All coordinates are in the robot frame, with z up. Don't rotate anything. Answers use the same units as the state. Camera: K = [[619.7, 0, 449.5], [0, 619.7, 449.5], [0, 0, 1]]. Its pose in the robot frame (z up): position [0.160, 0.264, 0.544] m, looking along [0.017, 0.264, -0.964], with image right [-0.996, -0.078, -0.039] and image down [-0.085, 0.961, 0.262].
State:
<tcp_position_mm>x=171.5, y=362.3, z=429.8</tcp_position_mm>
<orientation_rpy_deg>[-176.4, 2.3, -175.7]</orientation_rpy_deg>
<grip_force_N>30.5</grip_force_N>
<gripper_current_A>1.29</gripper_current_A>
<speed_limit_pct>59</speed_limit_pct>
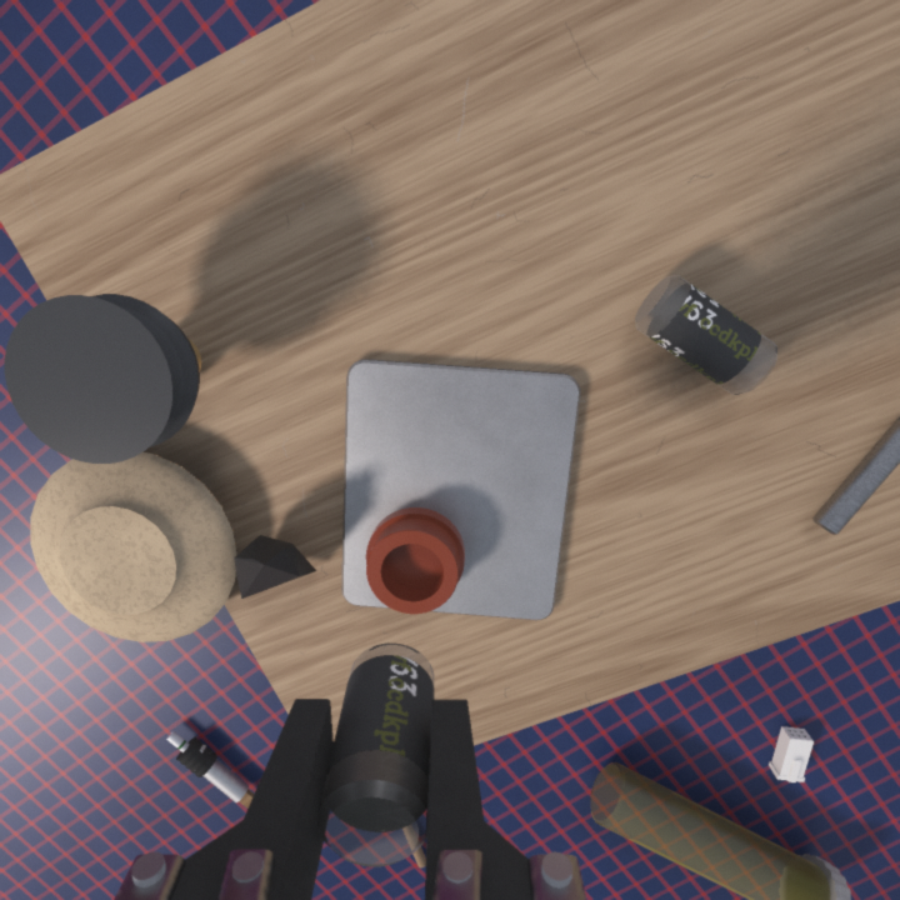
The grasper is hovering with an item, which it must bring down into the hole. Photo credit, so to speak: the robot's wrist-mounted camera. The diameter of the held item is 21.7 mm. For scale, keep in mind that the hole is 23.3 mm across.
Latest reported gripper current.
1.29 A
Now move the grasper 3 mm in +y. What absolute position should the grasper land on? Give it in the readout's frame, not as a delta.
x=171.5, y=365.3, z=429.8
